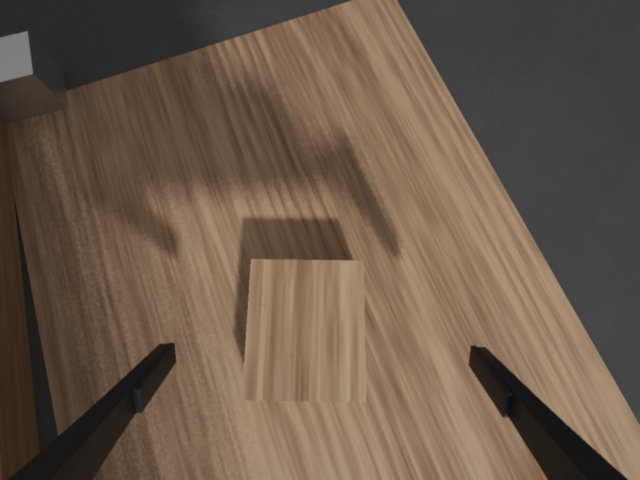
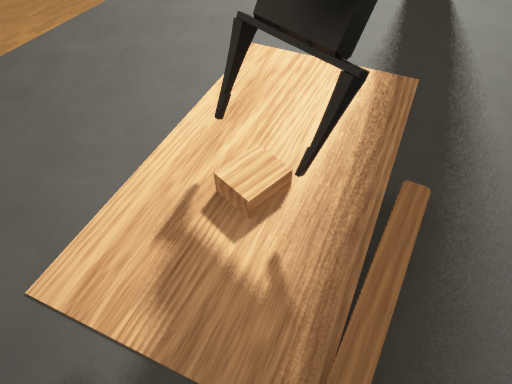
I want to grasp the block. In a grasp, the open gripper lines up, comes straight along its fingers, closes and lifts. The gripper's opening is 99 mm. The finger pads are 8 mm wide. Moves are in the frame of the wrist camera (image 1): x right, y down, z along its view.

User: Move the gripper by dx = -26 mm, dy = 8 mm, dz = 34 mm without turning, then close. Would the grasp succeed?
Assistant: Yes

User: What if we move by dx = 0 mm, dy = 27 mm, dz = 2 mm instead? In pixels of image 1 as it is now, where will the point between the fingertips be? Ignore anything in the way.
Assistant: [322, 429]

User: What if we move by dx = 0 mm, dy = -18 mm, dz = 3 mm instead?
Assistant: [322, 298]
